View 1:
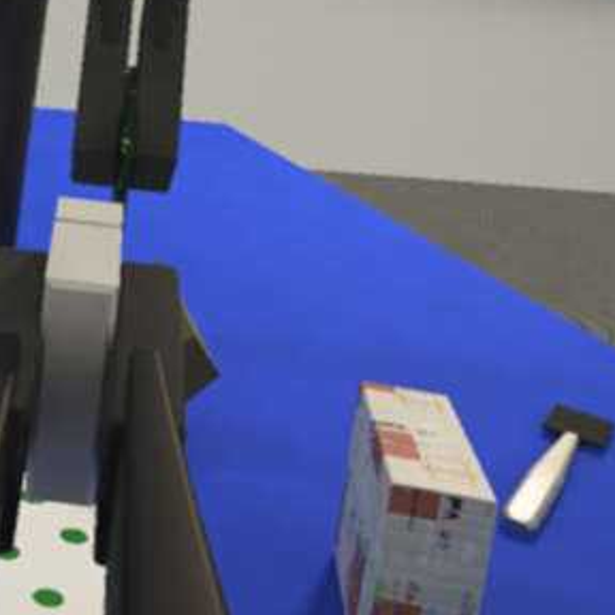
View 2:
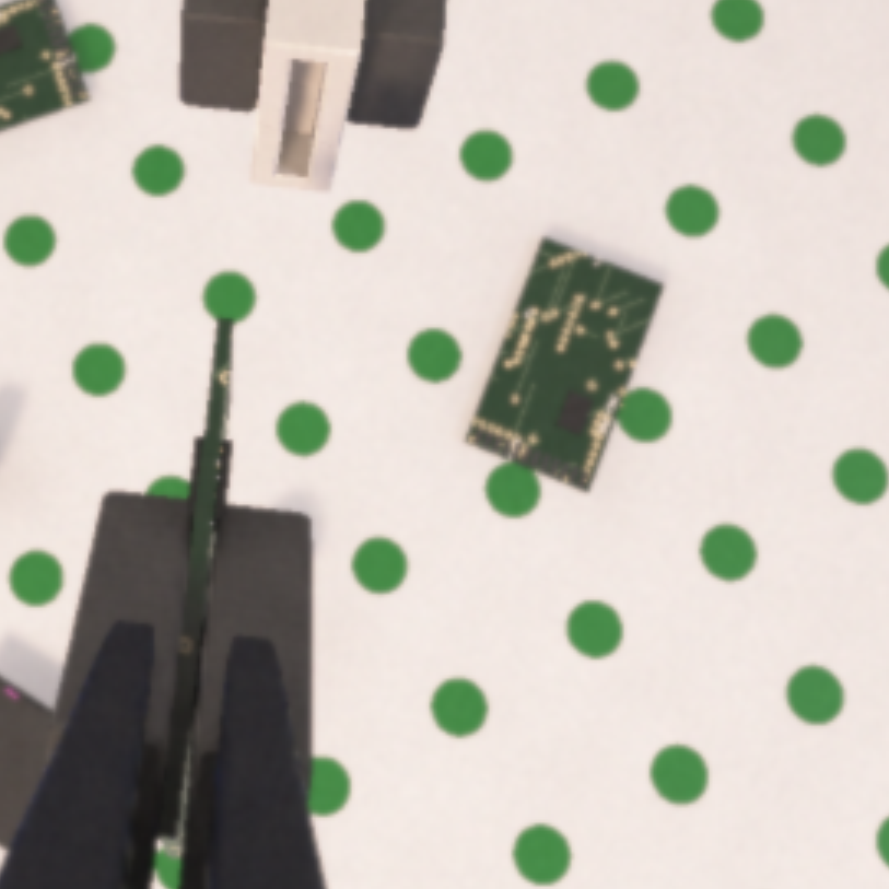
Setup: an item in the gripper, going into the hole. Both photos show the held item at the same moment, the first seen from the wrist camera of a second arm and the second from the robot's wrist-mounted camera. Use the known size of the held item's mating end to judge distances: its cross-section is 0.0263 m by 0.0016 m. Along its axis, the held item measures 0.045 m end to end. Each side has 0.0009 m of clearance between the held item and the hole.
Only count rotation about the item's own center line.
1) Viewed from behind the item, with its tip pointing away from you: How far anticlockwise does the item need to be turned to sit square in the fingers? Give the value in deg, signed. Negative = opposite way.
-2
